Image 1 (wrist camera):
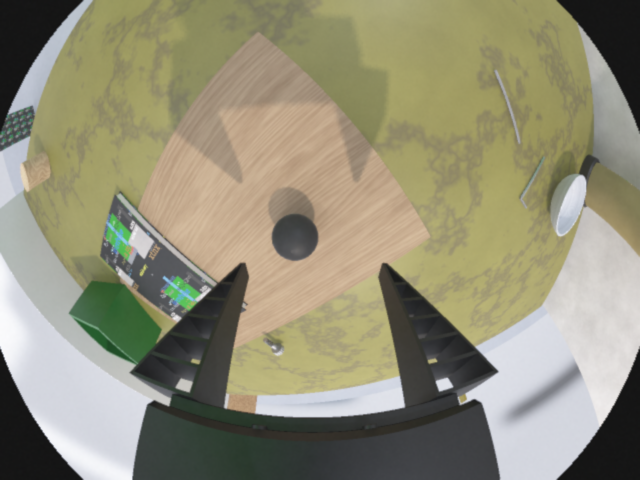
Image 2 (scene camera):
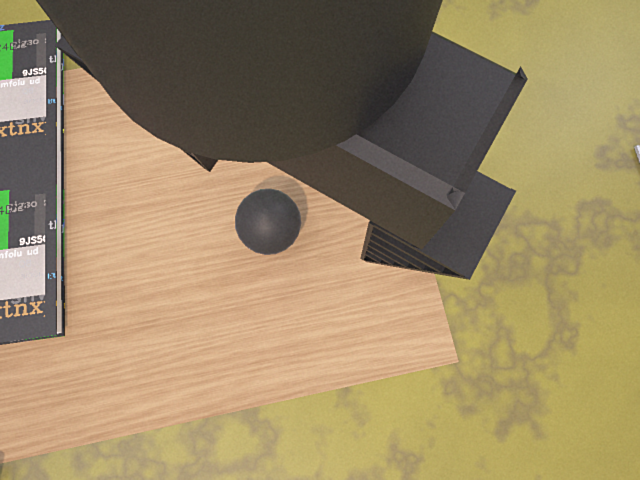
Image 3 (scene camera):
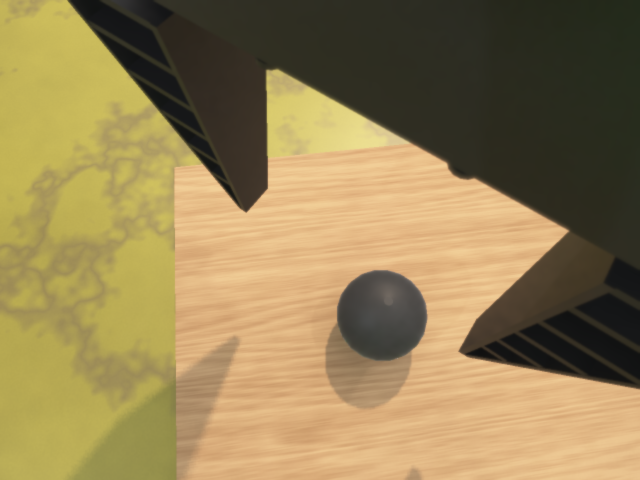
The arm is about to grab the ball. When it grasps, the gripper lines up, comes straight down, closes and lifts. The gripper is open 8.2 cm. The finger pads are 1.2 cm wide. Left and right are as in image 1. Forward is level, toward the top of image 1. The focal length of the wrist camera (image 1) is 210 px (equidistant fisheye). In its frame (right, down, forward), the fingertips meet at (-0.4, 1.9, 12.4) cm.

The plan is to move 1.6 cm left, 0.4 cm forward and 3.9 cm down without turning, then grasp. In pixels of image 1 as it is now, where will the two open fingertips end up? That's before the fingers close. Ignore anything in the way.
(239, 231) and (347, 231)

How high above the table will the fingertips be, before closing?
2.2 cm

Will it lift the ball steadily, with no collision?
Yes.
